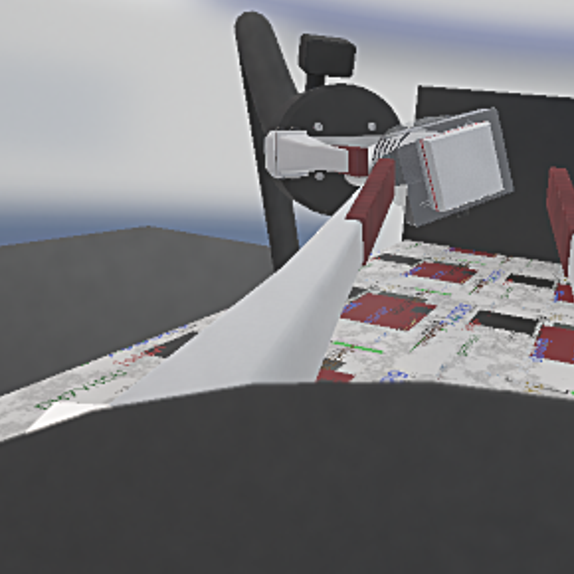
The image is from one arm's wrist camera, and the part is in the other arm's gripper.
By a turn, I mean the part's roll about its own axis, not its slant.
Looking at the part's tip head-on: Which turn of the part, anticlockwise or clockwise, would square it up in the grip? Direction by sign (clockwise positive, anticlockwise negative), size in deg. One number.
13
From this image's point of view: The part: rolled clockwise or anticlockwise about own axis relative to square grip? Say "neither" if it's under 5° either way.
Anticlockwise
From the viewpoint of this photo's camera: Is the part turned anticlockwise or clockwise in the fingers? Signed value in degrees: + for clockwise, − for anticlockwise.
-13
